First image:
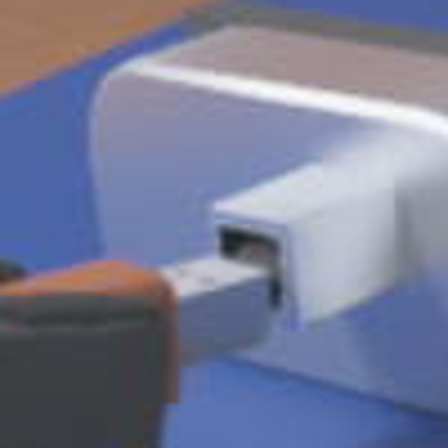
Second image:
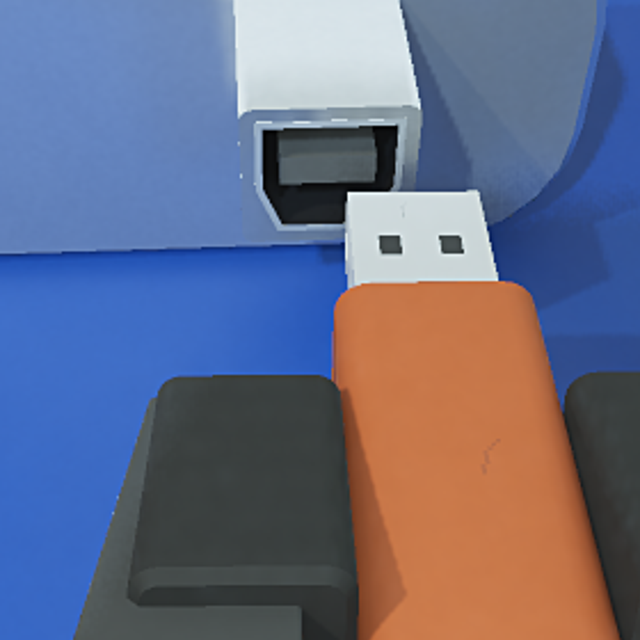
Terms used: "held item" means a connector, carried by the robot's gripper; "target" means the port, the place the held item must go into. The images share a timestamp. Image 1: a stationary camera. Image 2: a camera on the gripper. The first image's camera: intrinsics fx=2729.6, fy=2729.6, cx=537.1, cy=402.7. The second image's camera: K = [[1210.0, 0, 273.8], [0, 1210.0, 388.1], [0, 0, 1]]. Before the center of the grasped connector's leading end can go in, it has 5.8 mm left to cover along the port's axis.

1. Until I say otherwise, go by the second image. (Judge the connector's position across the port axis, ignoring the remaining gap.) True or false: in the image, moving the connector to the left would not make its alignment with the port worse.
True
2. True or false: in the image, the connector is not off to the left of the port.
True
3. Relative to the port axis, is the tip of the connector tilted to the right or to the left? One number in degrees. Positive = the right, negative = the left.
+1
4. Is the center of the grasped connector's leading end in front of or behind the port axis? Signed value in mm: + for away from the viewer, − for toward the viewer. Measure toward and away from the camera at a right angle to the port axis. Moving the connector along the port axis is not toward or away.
+1
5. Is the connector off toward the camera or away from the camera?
away from the camera
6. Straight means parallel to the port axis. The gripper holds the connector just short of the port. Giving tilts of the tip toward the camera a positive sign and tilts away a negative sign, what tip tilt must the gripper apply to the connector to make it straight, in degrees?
+6°
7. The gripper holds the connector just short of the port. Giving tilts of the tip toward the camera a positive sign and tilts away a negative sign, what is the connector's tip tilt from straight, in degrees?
-6°
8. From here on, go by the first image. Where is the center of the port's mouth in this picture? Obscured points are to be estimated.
(253, 269)
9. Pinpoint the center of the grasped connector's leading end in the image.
(243, 301)
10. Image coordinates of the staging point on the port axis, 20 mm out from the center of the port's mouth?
(96, 337)
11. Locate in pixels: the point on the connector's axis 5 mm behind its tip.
(203, 313)
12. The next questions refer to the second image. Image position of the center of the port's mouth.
(328, 177)
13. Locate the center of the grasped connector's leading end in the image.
(408, 238)
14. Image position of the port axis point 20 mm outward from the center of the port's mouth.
(354, 405)
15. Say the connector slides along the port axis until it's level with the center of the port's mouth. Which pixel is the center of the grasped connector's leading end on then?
(398, 180)
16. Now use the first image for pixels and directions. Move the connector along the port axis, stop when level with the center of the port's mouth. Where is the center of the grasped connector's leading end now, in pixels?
(287, 281)
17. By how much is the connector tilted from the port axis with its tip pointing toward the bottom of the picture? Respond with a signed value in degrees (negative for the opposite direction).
+6
